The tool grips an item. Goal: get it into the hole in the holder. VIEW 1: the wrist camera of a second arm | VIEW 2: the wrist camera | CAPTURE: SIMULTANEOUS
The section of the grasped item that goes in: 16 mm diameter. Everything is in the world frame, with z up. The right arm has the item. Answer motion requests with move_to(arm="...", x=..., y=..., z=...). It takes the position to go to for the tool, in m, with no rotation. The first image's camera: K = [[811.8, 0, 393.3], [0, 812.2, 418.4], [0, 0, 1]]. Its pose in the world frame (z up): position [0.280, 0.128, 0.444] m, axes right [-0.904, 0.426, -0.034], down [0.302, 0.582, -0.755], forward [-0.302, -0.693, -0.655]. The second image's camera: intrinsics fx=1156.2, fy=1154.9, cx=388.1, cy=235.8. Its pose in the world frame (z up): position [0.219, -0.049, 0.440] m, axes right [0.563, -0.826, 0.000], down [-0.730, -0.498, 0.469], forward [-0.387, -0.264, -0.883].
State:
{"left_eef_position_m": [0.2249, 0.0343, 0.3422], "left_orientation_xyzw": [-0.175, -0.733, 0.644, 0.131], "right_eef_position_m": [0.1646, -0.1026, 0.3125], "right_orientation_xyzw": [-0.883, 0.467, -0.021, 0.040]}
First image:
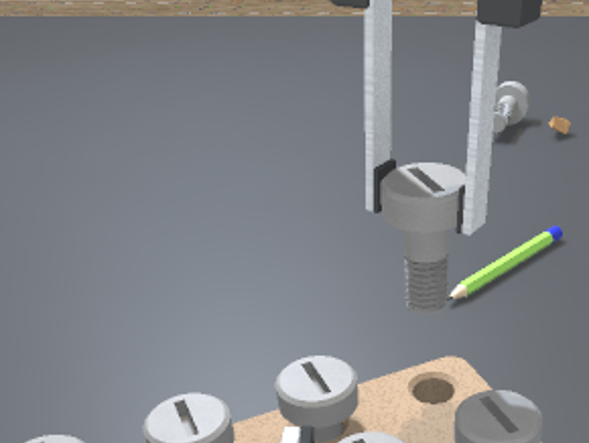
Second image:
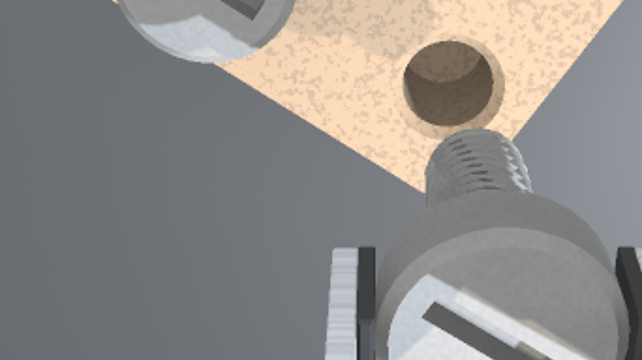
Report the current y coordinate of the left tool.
0.0343

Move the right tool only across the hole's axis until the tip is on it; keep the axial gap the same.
move_to(arm="right", x=0.1624, y=-0.1013, z=0.3125)
